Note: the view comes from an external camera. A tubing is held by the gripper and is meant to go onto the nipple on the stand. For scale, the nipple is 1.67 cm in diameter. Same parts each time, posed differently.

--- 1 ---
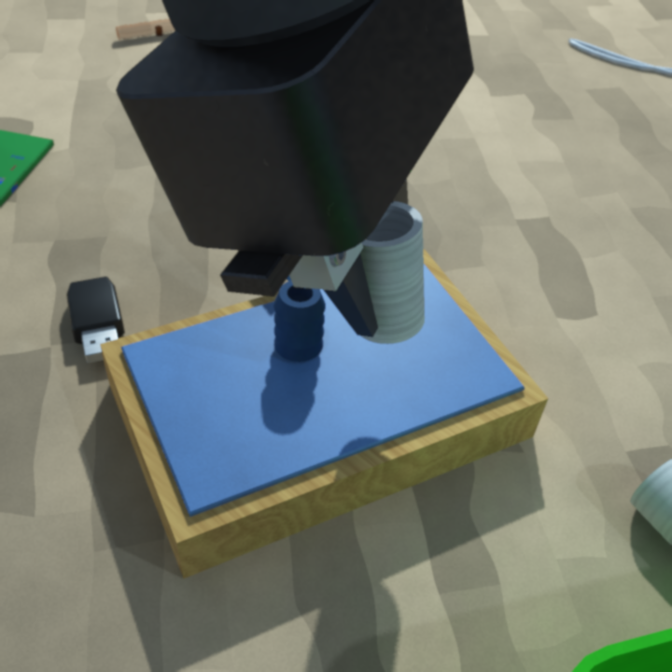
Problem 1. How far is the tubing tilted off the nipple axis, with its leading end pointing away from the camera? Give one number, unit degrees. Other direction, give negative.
-4
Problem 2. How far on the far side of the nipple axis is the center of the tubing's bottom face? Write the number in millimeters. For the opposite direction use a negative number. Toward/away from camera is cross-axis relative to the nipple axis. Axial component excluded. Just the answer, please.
-11.9
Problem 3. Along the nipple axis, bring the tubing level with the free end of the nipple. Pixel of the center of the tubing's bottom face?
(387, 327)

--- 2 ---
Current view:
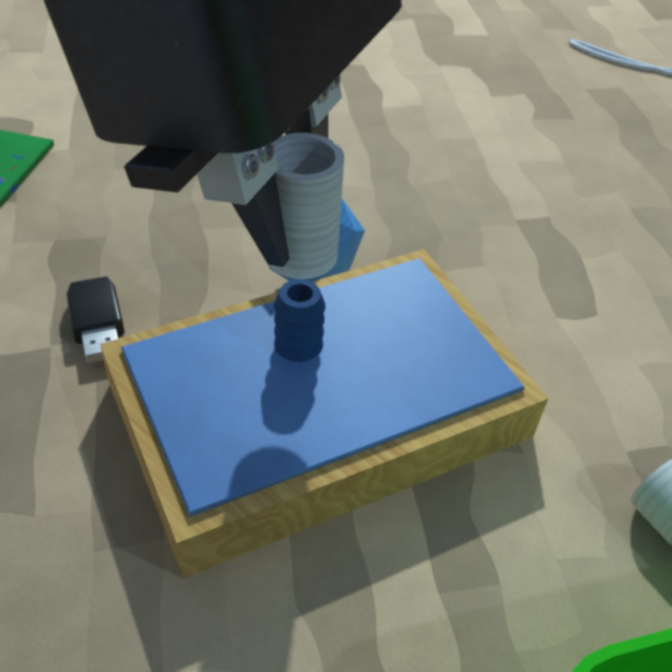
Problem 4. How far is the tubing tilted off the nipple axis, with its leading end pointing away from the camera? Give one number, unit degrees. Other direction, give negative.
0
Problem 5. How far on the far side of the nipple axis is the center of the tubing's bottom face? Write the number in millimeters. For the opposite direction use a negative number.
0.0
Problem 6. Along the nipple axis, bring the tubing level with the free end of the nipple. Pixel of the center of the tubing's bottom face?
(300, 292)

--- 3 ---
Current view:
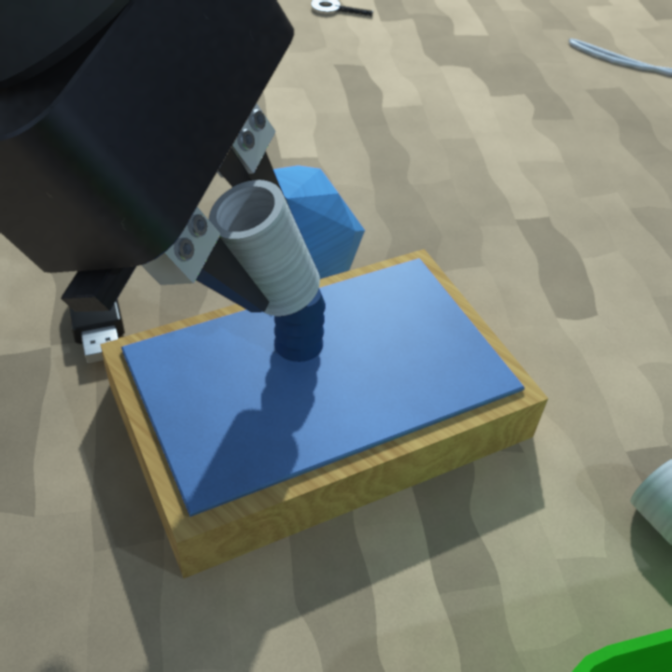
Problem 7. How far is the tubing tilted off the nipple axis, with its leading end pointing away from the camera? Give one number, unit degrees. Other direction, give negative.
6
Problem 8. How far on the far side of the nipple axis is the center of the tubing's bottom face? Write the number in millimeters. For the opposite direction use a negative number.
-2.0
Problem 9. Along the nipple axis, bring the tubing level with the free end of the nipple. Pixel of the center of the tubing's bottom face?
(286, 297)

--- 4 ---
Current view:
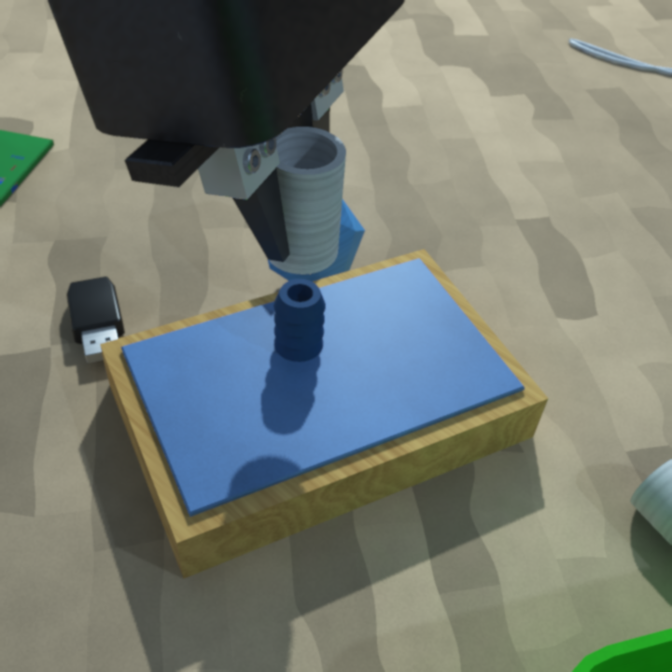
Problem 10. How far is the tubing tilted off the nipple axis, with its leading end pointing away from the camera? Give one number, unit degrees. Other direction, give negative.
1
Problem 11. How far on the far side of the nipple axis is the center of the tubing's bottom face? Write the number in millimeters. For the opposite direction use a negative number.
-0.2
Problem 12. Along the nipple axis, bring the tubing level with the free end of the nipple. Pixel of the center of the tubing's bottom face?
(300, 293)

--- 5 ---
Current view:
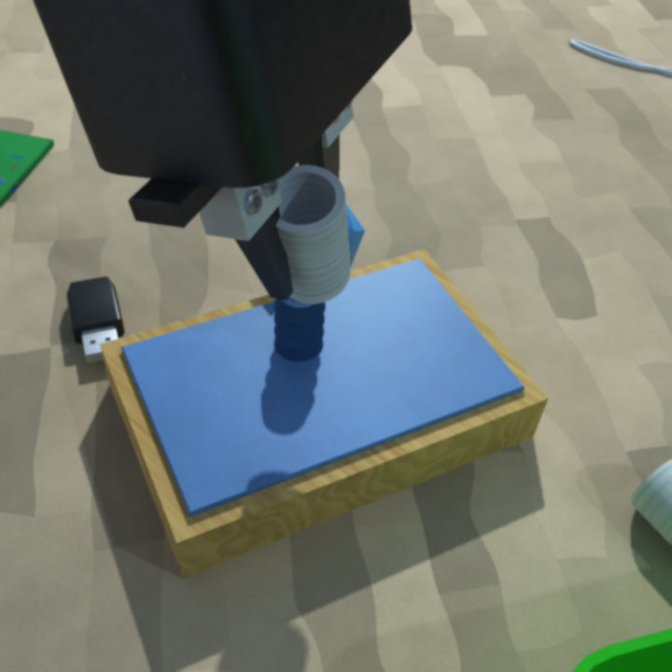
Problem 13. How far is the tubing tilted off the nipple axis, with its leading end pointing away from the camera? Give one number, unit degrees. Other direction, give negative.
15
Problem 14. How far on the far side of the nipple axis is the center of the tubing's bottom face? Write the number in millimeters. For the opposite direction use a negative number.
-6.2
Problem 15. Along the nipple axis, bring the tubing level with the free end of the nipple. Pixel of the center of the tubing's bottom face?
(312, 307)

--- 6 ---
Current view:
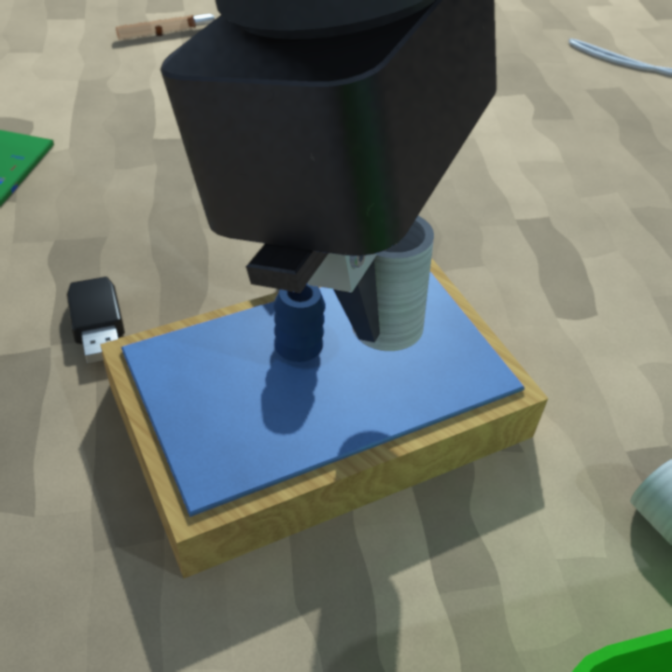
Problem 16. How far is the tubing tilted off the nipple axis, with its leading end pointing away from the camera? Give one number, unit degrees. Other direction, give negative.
-2
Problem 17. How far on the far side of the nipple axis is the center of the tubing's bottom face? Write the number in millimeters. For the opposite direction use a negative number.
-12.3
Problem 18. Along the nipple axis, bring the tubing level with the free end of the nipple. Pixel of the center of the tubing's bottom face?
(387, 328)

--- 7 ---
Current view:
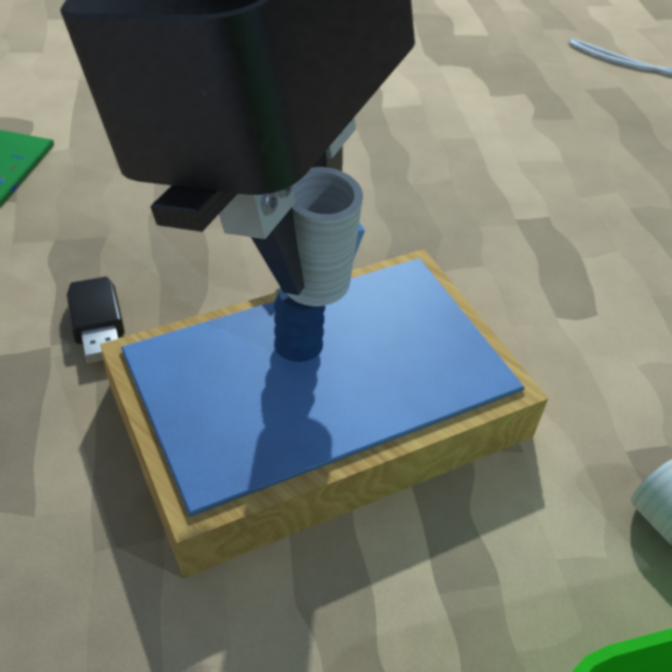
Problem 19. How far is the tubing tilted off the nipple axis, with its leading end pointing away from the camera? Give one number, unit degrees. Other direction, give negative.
4
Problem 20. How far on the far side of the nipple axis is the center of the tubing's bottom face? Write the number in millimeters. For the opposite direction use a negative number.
-0.4
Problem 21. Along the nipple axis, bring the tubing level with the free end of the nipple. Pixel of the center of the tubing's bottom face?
(314, 294)

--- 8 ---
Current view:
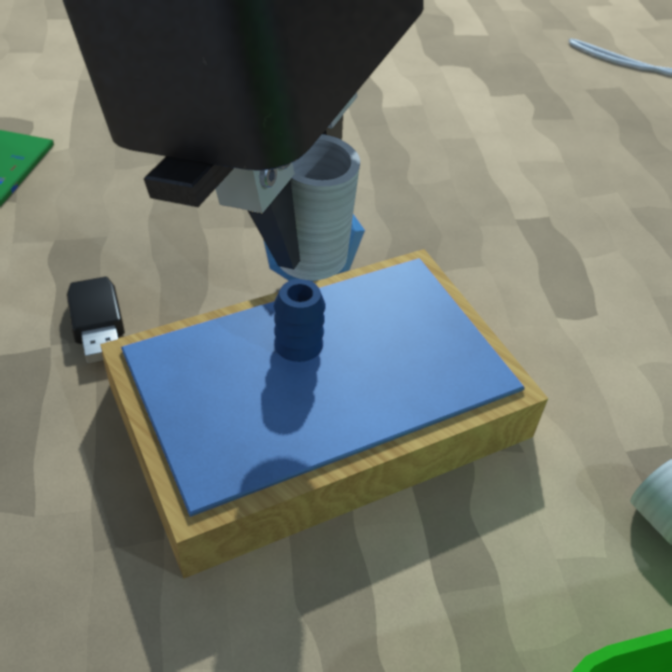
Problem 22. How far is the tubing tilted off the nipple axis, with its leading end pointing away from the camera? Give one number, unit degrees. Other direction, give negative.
3
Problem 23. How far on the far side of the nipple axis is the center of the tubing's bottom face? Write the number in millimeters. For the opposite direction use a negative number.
-1.1
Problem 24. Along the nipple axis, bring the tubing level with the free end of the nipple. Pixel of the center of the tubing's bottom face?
(308, 295)
